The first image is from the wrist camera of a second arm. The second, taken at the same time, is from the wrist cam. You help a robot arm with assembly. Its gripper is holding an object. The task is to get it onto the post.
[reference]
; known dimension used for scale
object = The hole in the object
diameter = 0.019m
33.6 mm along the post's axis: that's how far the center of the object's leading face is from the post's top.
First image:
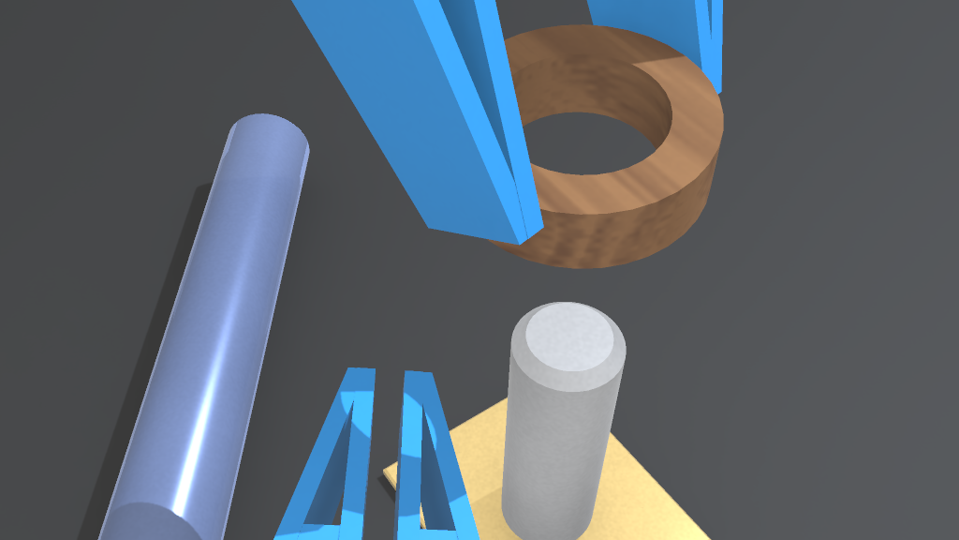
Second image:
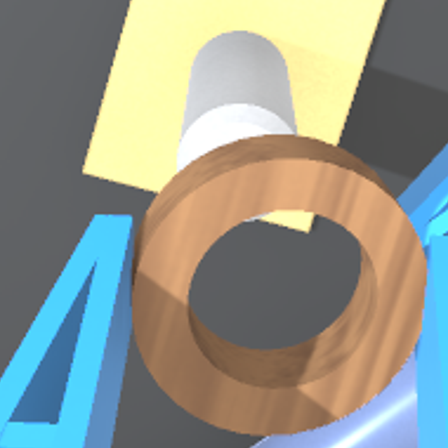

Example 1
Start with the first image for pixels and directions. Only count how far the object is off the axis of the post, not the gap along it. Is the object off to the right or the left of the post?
It's off to the left.
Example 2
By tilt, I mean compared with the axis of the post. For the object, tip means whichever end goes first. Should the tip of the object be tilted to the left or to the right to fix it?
The tip should be tilted to the left.
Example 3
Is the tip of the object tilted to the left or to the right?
The tip is tilted to the right.
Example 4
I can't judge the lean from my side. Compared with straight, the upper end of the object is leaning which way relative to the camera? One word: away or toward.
toward
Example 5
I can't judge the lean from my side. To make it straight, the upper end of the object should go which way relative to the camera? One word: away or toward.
away
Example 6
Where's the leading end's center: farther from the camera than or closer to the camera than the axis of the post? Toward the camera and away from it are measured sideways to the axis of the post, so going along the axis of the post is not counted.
closer
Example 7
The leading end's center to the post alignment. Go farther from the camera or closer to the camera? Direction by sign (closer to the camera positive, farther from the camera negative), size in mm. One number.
-3.2
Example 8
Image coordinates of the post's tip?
[569, 336]
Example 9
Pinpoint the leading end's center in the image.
[578, 168]
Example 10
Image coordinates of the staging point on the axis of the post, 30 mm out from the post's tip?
[591, 176]
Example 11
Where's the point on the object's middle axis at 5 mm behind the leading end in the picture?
[580, 136]
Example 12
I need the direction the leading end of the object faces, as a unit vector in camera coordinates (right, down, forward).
[0.04, 0.62, 0.78]
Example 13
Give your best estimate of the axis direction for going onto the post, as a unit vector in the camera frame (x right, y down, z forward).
[-0.01, 0.68, 0.73]
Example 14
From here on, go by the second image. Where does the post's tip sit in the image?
[239, 168]
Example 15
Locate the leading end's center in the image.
[273, 267]
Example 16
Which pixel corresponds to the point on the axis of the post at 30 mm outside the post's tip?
[239, 256]
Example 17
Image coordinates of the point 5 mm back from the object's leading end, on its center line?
[279, 286]
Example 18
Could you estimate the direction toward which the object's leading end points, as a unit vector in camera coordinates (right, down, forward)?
[-0.22, -0.25, 0.94]
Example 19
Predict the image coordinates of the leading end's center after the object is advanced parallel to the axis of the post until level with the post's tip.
[266, 166]
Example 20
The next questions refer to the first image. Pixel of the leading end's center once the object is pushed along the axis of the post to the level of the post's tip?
[556, 352]
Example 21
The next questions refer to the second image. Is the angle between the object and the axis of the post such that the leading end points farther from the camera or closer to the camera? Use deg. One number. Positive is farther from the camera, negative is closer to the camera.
0
